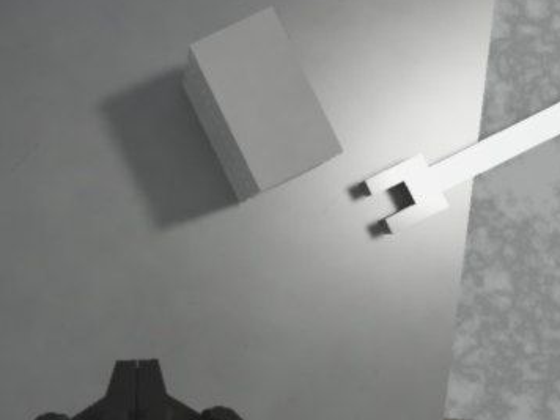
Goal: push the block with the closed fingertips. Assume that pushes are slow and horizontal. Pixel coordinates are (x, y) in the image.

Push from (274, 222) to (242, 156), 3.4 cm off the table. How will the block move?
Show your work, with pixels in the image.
In the image, it goes mostly up.
The center of mass is at (254, 114). Projected to the push's height, it's at (257, 111).
The push's line passes left of the center of mass.
Pushing up, left of the center of mass, turns it clockwise.
Answer: It slides, and turns clockwise by about 20° (seen from above).
